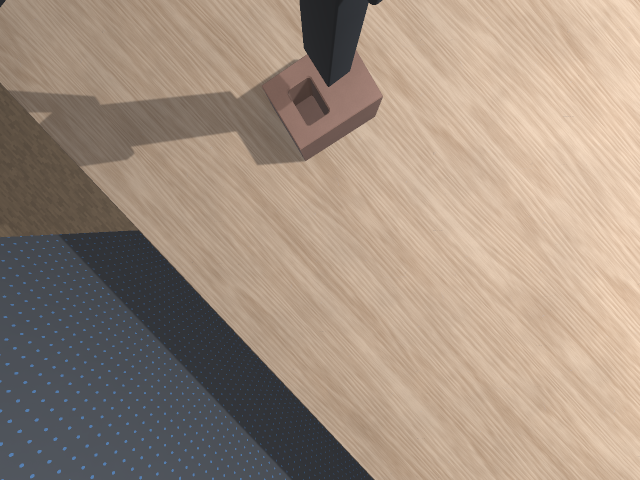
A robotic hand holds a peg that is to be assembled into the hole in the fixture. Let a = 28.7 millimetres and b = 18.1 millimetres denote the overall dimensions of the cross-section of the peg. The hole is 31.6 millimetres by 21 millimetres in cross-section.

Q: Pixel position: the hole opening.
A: [308, 101]
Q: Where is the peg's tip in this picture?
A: [327, 59]
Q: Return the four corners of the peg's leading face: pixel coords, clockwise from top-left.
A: [305, 48], [325, 33], [348, 70], [328, 85]
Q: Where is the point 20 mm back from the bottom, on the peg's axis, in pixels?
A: [328, 41]
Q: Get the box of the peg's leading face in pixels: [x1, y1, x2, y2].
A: [305, 33, 348, 85]
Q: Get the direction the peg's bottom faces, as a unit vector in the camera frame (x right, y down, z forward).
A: [-0.01, -0.19, 0.98]
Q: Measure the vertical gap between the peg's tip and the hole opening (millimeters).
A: 32 mm
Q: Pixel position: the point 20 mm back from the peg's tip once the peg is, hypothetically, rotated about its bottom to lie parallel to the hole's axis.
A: [326, 37]
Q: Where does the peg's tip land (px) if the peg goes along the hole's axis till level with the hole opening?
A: [328, 86]
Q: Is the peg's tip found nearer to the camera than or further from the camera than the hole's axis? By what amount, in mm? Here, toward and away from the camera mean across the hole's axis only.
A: further, 9 mm
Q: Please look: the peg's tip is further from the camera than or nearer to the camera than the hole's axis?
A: further
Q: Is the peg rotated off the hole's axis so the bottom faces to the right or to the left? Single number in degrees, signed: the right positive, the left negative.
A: -3
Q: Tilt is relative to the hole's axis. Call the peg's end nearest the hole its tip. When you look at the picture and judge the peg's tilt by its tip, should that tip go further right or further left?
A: The tip should go further right.
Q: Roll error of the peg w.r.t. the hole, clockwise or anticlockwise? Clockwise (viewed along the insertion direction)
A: anticlockwise
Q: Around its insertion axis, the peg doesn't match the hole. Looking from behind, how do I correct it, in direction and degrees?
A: Clockwise by 3°
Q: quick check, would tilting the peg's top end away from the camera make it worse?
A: no
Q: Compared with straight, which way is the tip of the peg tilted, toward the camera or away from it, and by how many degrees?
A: Away from the camera, 7°
